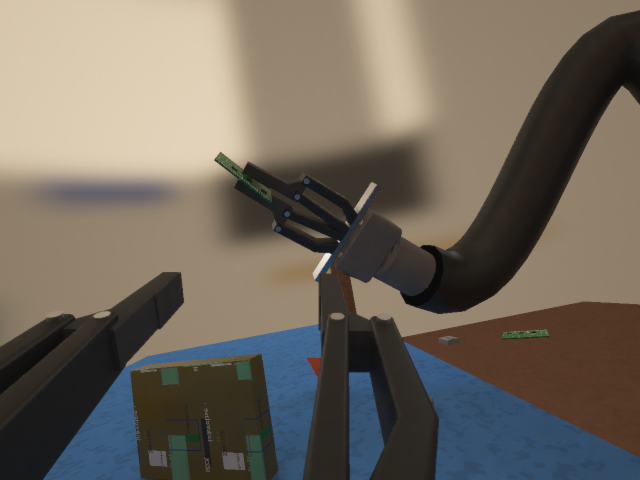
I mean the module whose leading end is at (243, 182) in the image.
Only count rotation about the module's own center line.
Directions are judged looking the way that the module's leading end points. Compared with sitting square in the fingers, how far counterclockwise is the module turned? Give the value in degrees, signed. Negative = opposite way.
9
